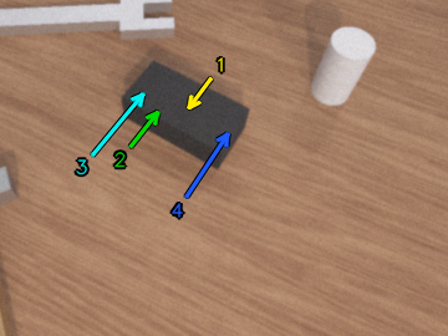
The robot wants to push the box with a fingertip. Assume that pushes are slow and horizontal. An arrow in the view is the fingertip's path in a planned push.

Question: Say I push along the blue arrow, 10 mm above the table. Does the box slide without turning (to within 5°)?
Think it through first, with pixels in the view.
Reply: The push goes from (186, 196) to (227, 134).
In the view, it goes mostly up.
The center of mass is at (184, 113).
The push's line passes right of the center of mass.
Pushing up, right of the center of mass, turns it counterclockwise.
Answer: No.
